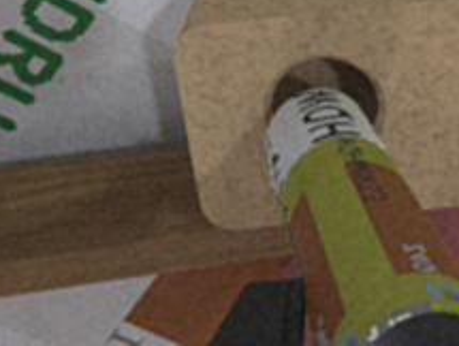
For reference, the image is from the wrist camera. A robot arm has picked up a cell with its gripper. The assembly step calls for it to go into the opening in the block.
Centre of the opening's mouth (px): (324, 109)
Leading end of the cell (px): (317, 140)
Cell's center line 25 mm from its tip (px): (345, 206)
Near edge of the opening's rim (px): (328, 62)
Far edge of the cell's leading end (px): (316, 192)
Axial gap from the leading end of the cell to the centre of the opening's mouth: 3.9 mm
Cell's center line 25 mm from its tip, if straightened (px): (309, 249)
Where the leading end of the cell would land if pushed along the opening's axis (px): (318, 126)
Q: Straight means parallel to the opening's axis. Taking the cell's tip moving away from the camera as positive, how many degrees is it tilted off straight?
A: 16°
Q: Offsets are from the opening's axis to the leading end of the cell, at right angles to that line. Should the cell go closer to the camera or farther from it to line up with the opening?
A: Closer
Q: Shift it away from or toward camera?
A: Toward
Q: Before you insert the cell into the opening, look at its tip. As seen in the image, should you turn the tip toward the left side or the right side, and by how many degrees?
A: The right side, 11 degrees
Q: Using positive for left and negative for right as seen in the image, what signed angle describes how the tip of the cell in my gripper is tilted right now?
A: 11°
